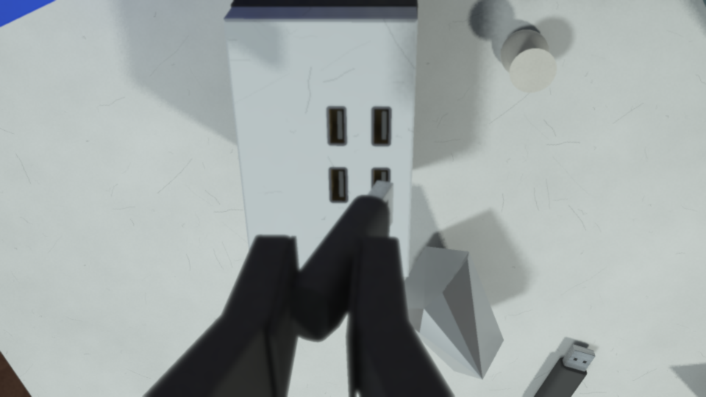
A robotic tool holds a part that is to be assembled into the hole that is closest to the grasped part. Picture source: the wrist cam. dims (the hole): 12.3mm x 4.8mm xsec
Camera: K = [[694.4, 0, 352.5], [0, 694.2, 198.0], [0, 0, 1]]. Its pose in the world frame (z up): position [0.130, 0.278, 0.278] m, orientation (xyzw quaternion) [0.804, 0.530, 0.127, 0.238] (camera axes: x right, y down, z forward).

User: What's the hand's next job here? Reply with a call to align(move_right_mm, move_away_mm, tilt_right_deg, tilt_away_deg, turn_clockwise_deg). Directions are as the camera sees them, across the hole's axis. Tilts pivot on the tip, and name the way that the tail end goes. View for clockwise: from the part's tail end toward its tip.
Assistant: align(-1.6, -2.5, 17, 4, 0)
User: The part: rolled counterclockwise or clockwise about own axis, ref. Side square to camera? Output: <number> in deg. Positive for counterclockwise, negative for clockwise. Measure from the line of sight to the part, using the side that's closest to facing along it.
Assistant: 29
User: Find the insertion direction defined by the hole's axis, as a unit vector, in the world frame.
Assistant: [0.00, 0.00, -1.00]
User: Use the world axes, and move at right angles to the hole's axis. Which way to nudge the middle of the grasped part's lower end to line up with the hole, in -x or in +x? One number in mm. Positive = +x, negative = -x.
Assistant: -2.9
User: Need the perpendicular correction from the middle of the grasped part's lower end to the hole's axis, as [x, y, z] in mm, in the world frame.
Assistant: [-2.9, -0.5, 0.0]
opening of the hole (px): (381, 126)
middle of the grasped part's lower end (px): (385, 201)
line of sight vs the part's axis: 32°
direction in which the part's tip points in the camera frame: [0.33, -0.43, 0.84]
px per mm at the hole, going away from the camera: 2.9
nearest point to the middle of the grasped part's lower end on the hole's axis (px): (379, 193)
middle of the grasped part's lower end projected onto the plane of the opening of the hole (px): (386, 133)
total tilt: 17°
